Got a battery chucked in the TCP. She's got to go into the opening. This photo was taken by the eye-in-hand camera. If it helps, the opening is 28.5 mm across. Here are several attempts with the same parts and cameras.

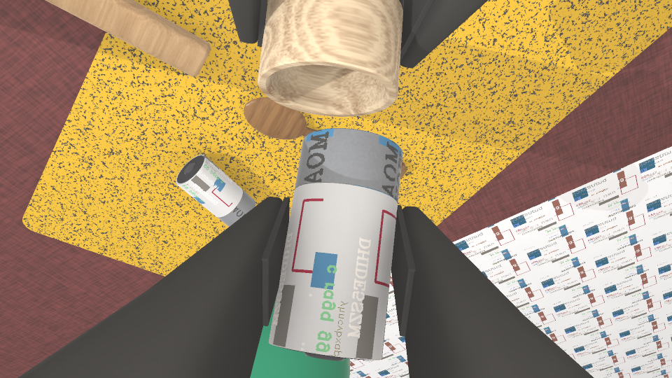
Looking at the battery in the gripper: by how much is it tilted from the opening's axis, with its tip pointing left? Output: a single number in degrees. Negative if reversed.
-3
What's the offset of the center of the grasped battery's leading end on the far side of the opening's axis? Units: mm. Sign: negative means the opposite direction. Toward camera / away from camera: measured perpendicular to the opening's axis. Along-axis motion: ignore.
8.3
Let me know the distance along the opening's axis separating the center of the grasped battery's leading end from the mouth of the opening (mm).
11.1

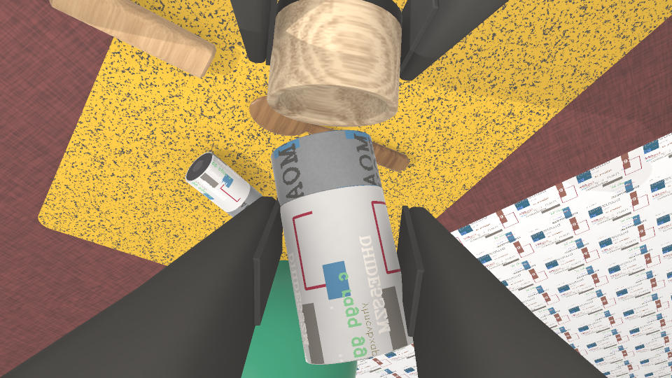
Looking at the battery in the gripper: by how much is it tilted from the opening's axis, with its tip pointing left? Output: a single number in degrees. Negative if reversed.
15
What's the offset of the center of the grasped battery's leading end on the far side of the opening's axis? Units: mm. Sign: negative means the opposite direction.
-1.7
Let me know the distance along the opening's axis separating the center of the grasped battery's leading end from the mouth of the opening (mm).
11.2
